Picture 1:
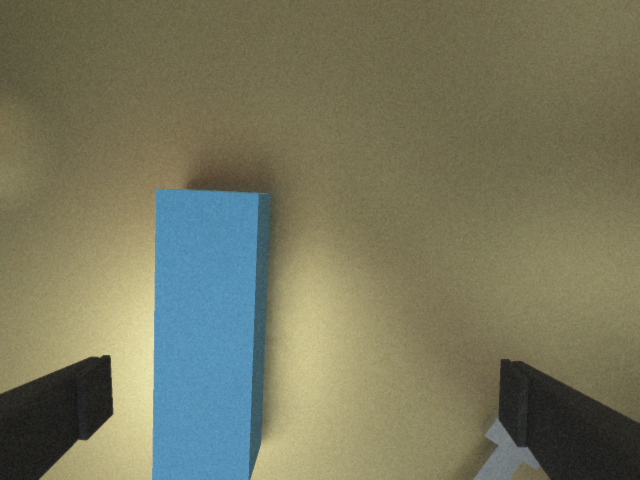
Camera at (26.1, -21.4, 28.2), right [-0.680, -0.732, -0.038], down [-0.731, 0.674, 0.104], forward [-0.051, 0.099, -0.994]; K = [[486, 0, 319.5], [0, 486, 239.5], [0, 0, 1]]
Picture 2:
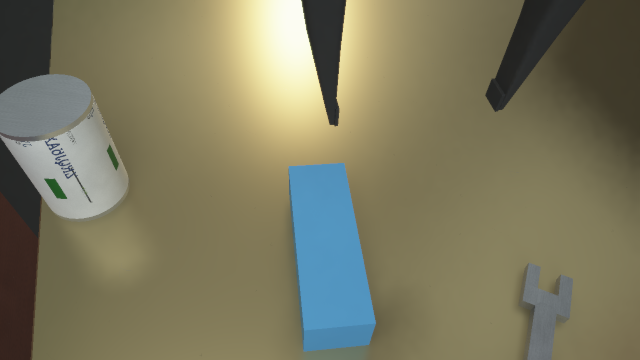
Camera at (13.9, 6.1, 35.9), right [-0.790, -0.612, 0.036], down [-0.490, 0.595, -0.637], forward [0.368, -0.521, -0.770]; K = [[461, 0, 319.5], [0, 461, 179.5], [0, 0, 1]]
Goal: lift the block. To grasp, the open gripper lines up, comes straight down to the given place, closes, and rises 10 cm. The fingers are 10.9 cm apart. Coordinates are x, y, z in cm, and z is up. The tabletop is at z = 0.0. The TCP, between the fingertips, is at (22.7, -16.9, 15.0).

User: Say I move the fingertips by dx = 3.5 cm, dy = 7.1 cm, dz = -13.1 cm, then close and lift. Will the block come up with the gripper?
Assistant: Yes.

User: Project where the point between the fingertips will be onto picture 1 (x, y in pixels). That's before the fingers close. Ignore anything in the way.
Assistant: (185, 329)
